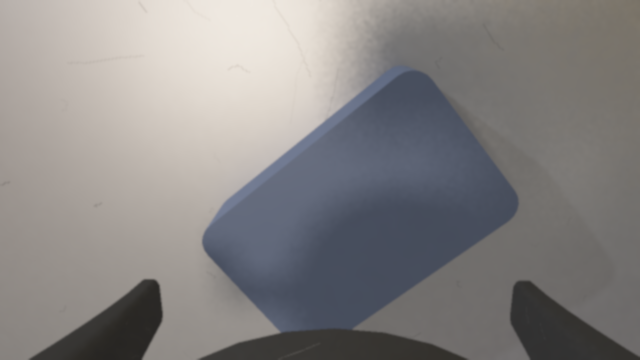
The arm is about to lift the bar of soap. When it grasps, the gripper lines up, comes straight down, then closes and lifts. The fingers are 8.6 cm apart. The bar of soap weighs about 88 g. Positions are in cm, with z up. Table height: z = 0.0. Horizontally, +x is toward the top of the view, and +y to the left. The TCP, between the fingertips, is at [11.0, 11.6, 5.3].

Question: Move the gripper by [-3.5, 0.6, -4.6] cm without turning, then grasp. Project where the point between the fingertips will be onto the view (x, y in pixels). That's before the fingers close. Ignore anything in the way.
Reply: [318, 321]

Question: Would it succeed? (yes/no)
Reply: no

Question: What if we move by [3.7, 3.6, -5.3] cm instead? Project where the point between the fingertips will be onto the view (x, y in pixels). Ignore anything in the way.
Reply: [226, 118]

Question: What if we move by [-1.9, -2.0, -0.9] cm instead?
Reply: [405, 347]

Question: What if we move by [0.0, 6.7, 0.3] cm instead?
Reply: [58, 304]
